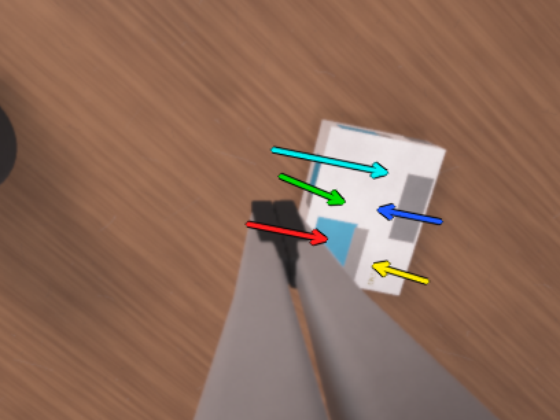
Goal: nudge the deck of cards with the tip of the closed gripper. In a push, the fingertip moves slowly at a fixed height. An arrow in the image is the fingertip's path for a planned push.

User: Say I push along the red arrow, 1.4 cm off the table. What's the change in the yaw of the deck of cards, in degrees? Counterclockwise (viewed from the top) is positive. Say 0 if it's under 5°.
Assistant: 18
